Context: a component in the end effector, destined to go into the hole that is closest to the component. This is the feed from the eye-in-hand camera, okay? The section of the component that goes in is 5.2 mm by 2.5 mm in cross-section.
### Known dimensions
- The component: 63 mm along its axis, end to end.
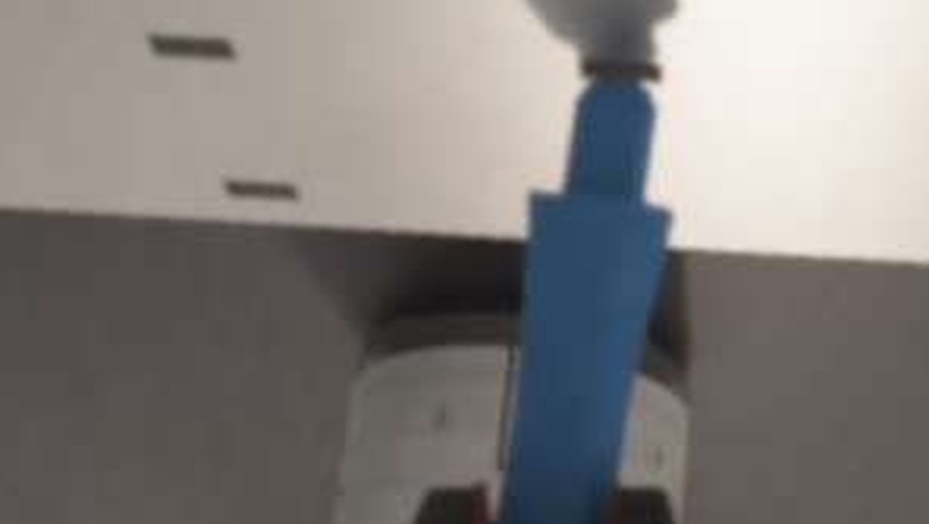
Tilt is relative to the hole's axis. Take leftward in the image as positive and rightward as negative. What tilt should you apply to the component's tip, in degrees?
3.0°
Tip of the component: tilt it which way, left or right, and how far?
3.0° to the left
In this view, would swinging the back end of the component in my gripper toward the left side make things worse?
Yes
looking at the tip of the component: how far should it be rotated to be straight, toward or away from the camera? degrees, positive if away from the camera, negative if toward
+17.1°
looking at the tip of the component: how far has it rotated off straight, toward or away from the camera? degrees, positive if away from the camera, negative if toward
-17.1°
